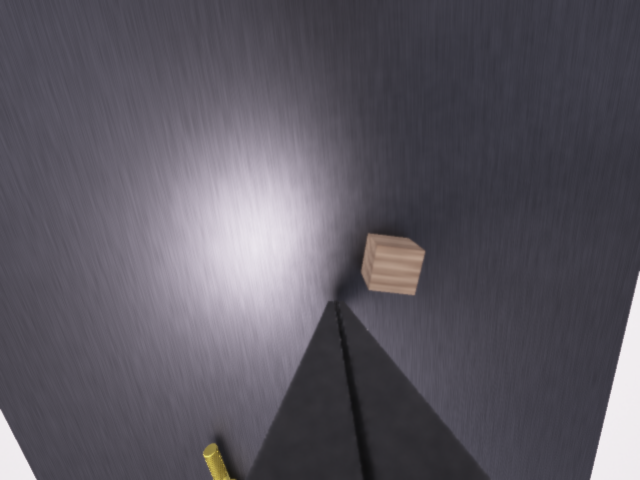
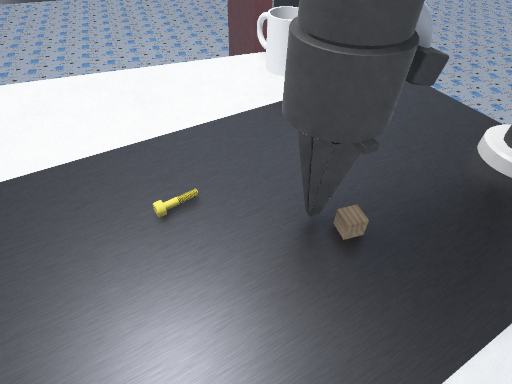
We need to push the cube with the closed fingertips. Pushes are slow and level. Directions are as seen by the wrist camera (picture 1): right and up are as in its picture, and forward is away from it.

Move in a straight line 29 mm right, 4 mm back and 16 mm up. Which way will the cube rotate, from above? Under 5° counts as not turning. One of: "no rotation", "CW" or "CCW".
CCW
